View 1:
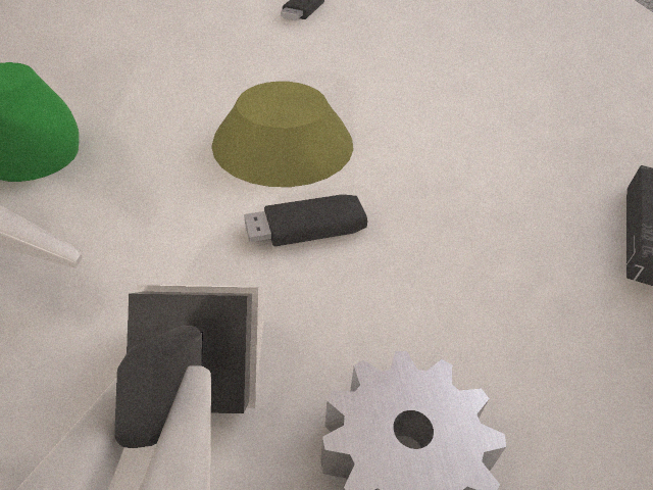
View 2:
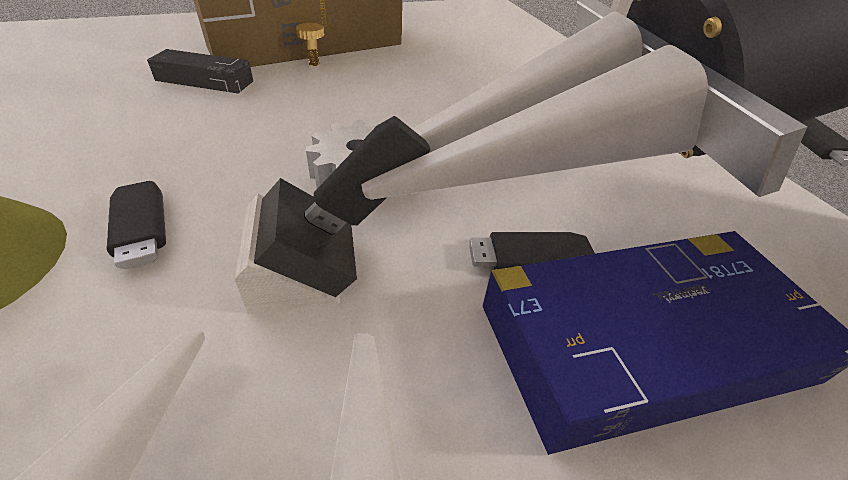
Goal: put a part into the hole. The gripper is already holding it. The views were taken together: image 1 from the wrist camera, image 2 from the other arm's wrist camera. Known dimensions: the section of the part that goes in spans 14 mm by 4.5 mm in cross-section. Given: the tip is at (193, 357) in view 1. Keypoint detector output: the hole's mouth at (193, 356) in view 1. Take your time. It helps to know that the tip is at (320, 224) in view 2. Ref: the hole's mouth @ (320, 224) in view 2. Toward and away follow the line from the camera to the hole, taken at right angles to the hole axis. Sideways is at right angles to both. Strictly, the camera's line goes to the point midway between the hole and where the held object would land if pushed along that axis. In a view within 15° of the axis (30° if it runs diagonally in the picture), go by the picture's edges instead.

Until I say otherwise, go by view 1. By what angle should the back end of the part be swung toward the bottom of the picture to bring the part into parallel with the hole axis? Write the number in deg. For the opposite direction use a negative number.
0.0

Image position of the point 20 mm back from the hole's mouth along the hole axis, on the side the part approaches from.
(175, 371)

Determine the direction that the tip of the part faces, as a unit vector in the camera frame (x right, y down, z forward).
[-0.03, 0.04, 1.00]

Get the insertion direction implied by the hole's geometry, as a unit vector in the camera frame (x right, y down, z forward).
[-0.03, 0.04, 1.00]

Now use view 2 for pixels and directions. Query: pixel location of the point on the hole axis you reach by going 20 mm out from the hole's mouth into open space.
(354, 190)

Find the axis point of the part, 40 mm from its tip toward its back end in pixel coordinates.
(393, 152)

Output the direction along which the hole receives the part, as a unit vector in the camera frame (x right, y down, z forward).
[-0.69, 0.60, 0.41]

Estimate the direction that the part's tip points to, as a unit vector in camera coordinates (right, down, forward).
[-0.69, 0.59, 0.41]

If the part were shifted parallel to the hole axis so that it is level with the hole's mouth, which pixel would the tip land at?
(320, 224)

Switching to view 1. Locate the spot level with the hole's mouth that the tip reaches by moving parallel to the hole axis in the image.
(193, 357)

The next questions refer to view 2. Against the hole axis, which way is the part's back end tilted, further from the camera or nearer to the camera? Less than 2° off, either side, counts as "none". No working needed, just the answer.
none

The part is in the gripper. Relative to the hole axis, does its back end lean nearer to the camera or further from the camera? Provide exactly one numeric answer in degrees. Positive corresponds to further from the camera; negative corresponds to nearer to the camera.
-0.3
